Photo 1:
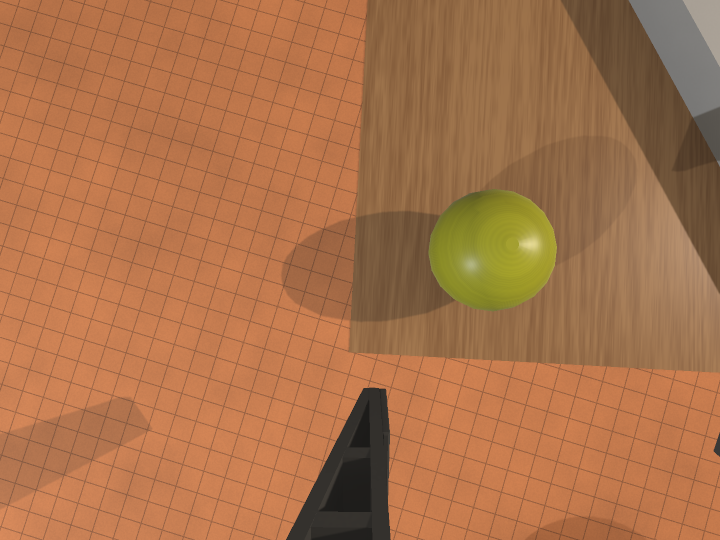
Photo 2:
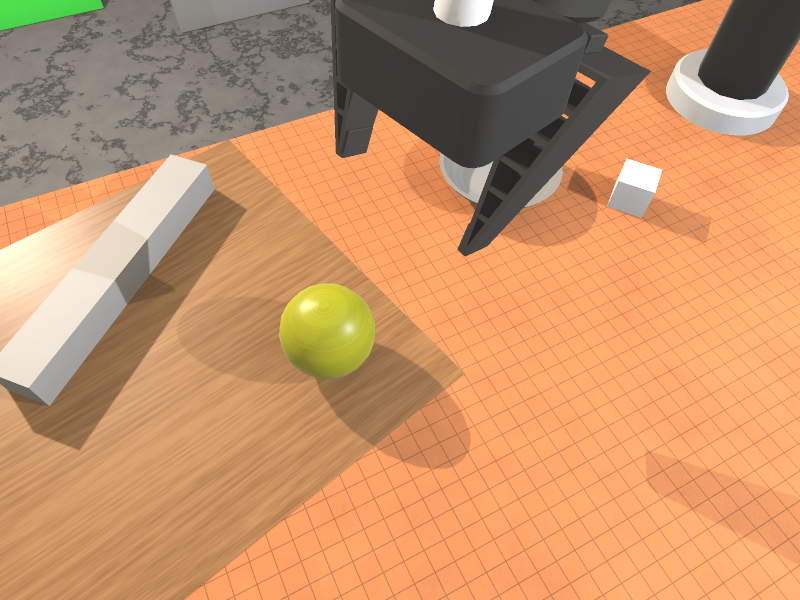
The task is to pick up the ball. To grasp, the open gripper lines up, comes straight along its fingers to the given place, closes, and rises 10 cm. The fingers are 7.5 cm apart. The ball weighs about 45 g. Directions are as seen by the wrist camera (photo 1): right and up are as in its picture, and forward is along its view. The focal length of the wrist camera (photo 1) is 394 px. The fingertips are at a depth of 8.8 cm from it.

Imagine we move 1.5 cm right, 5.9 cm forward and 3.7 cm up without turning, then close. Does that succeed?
No

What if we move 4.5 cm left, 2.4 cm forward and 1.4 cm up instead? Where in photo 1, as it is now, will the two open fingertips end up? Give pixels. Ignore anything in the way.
(222, 338) and (484, 340)

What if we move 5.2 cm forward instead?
(376, 363) and (587, 365)
